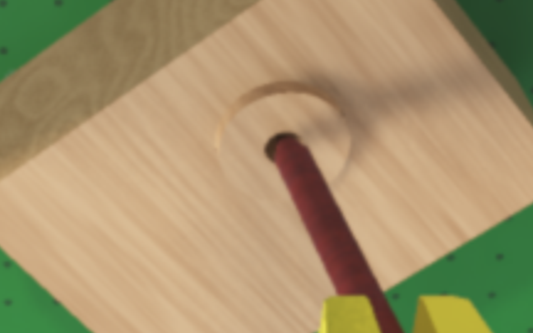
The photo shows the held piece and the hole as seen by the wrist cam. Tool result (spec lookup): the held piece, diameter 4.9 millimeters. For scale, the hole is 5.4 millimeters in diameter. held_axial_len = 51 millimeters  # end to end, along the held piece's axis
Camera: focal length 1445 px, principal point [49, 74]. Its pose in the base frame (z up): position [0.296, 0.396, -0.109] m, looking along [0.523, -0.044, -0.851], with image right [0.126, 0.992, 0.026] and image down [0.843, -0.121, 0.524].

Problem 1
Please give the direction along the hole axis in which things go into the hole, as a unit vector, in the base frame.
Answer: [0.00, 0.00, -1.00]
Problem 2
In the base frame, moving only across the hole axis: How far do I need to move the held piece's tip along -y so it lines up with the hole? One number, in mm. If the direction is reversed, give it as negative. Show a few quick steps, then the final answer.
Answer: Move right ≈ -0.4 mm, along [-0.19, 0.98, 0.00]
Move to the far side ≈ 1.4 mm, along [0.98, 0.19, 0.00]
y: -0.4 × 0.98 + 1.4 × 0.19 = -0.1 mm
Answer: 0.1
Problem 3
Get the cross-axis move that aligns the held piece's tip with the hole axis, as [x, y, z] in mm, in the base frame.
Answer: [1.4, -0.2, 0.0]
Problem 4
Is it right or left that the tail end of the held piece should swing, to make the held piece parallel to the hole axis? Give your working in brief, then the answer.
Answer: Leading end at [286, 145]
20 mm back along its center line: [332, 238]
If it were straight, that would be at [314, 239]
The difference has a component of 18.1 px right
At about 8.34 px/mm, that's 18.1 / 8.34 = 2.2 mm
Its tail end leans asin(2.2 / 20) = 6° that way, so its leading end points left
Answer: Left
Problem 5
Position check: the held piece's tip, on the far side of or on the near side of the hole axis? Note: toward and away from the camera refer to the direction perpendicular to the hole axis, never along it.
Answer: Near side
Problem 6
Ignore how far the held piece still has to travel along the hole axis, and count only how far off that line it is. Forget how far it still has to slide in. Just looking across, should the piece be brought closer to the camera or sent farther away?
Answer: farther away
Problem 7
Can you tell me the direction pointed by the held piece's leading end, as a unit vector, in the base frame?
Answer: [-0.01, -0.11, -0.99]
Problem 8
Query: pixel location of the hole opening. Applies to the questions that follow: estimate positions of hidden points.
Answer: [284, 148]
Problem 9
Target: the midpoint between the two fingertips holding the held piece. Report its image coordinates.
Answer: [387, 322]
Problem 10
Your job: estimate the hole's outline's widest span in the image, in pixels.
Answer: 41 px
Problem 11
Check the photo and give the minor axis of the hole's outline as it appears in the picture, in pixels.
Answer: 32 px
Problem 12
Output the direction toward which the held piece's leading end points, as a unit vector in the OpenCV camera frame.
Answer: [-0.14, -0.52, 0.84]
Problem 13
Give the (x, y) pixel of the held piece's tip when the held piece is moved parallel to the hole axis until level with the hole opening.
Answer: [285, 139]
